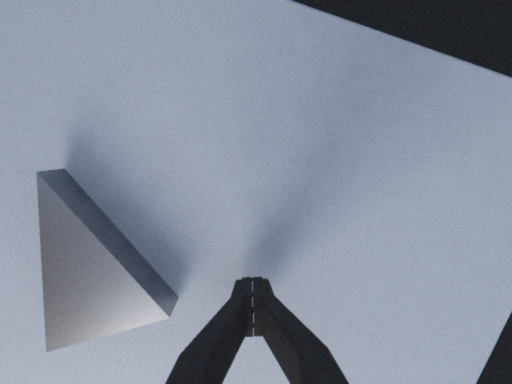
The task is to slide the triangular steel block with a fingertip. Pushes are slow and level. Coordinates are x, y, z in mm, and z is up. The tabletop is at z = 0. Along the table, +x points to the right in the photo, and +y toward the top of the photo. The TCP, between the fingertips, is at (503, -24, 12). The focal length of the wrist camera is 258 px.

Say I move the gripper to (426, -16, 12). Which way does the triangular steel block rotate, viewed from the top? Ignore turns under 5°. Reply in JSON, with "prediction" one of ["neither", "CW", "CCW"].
{"prediction": "CW"}

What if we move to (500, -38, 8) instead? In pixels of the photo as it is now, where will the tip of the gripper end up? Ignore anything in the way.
(247, 311)

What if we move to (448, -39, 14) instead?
(163, 321)

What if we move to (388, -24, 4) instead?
(73, 291)

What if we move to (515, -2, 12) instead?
(271, 262)
